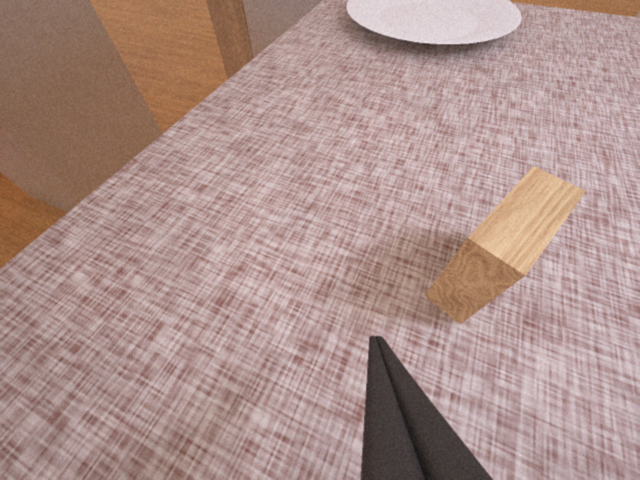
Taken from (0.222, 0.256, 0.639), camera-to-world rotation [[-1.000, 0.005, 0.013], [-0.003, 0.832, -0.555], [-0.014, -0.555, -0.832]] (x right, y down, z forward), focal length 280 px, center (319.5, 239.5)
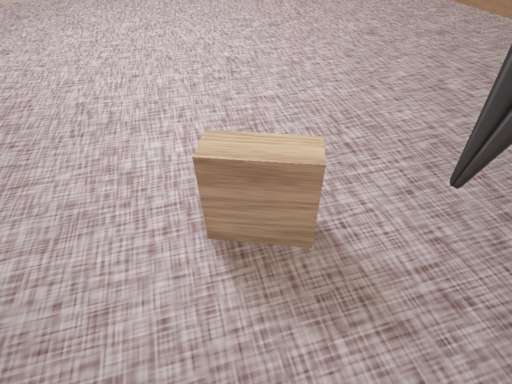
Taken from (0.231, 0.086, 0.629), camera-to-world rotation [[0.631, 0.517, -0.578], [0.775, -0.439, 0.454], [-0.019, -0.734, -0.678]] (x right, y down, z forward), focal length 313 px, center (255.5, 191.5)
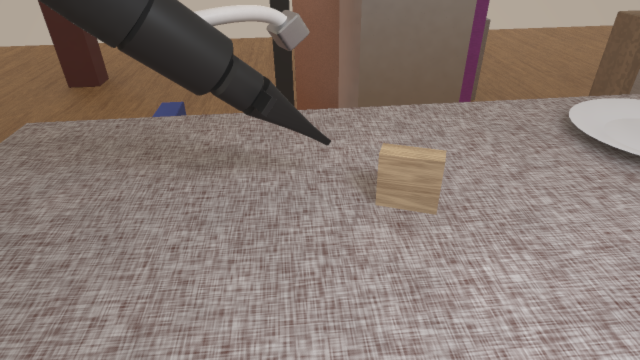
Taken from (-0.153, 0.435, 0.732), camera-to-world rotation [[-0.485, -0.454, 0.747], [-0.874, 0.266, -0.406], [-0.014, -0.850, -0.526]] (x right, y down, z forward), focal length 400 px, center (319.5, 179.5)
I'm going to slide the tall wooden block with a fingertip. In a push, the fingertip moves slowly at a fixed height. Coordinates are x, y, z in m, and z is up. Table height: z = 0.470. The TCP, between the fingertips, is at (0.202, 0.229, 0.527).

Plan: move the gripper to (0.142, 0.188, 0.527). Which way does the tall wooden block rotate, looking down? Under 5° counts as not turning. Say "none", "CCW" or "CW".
none

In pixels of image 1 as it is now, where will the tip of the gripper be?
(496, 250)

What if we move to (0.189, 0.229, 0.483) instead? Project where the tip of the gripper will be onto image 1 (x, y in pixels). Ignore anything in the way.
(387, 363)

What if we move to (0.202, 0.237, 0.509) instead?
(370, 371)

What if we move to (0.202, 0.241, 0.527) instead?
(378, 374)

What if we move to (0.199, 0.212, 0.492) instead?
(366, 325)

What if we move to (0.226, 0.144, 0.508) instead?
(317, 204)

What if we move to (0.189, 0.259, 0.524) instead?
(423, 437)

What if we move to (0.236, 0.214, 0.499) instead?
(296, 323)

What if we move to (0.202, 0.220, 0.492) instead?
(362, 340)
